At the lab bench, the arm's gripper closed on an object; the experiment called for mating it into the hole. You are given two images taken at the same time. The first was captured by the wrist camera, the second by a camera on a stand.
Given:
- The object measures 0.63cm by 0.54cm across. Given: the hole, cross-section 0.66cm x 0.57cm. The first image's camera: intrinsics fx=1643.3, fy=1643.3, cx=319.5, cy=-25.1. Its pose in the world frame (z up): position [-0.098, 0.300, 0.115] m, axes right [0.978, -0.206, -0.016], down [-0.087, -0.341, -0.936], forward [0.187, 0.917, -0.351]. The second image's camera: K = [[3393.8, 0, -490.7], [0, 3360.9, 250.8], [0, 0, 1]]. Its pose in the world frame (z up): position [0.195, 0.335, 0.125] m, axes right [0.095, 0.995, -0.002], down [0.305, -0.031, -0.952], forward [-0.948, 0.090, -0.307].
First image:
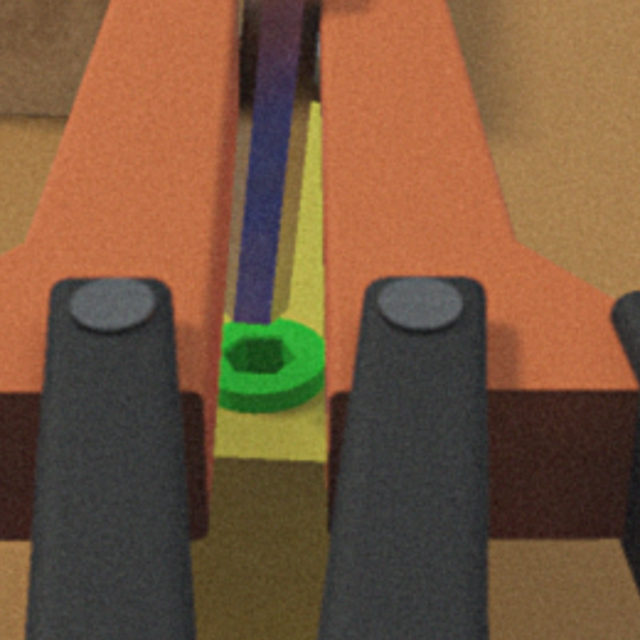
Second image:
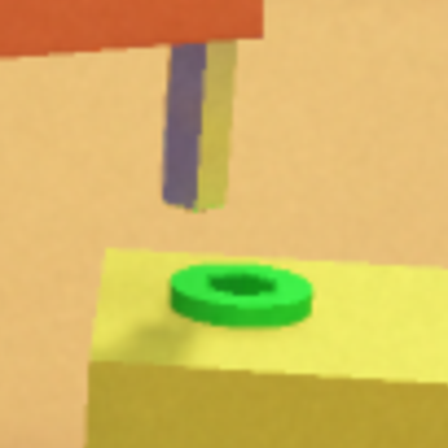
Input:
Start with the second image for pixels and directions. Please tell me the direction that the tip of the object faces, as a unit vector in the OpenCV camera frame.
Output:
[0.02, 0.91, 0.41]
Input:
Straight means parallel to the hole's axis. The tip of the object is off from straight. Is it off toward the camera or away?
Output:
away
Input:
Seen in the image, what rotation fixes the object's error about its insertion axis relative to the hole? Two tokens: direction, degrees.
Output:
clockwise 6
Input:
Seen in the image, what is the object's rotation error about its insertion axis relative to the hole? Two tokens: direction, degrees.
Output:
anticlockwise 6
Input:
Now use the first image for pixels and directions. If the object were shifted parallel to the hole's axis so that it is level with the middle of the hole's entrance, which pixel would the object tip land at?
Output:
[254, 383]
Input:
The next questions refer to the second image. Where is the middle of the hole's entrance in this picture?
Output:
[241, 283]
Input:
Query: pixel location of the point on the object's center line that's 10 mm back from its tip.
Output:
[199, 93]
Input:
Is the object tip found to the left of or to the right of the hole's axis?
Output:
Left
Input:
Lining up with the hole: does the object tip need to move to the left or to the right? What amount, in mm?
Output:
Right, 4.6 mm
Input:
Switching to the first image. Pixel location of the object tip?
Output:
[252, 309]
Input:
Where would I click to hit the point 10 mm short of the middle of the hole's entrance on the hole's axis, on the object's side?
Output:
[256, 256]
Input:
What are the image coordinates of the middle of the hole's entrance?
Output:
[259, 353]
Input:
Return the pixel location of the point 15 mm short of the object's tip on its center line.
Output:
[267, 153]
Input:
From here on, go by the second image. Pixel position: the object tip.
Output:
[192, 200]
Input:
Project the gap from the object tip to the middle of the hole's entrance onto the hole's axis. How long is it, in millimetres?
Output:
7.5 mm
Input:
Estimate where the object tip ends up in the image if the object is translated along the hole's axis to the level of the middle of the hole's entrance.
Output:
[187, 281]
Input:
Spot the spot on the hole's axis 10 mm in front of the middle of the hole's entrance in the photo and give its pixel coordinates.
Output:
[248, 174]
